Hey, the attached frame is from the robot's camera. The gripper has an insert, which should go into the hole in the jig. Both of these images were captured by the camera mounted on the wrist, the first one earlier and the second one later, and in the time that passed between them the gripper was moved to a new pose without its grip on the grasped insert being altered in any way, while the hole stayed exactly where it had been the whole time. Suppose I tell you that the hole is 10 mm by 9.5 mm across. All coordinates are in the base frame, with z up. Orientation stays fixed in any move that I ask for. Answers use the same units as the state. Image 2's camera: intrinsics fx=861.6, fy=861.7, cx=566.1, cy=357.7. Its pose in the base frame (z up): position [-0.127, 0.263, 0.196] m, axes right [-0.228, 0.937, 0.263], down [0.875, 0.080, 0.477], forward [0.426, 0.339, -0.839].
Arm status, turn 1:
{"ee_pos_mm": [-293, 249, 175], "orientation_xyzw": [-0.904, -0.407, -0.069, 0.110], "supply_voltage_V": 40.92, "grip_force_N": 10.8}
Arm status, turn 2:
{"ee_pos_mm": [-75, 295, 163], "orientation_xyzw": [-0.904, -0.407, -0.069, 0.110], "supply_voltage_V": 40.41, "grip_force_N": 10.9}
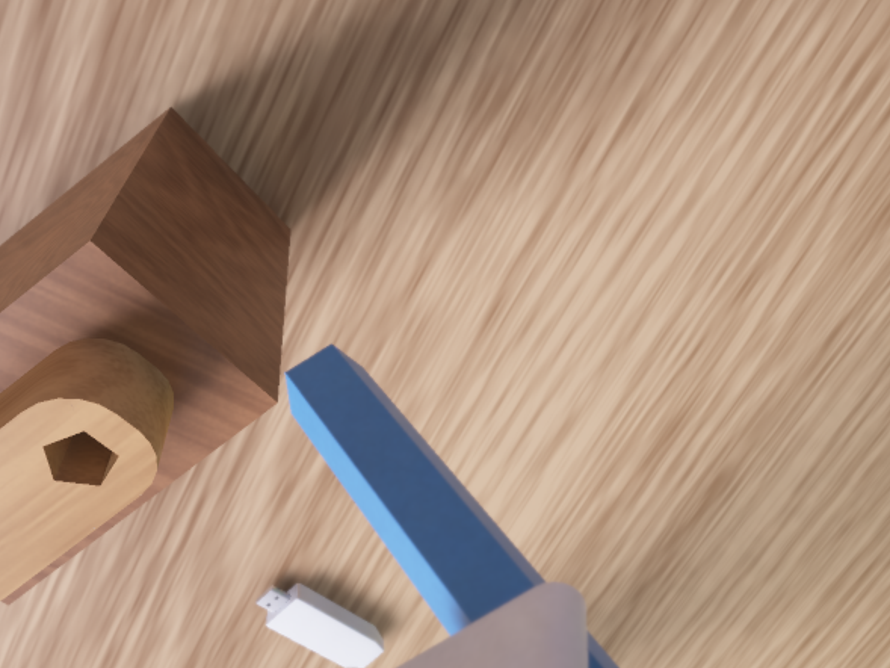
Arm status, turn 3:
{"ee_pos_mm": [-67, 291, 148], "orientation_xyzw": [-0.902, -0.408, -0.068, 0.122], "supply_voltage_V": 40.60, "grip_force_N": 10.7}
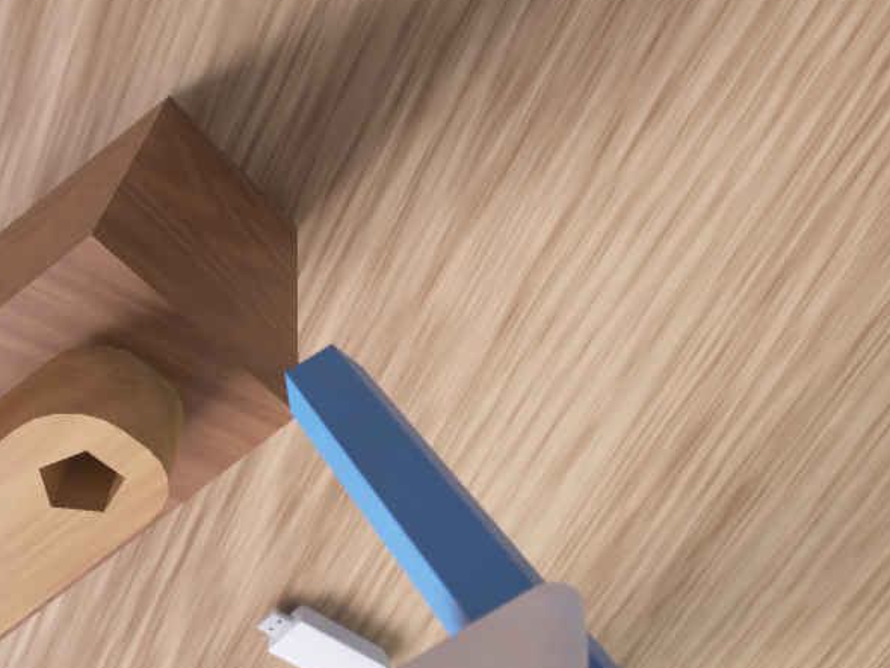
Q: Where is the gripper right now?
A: [-67, 291, 148]

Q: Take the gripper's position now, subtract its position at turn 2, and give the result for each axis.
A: [8, -4, -15]
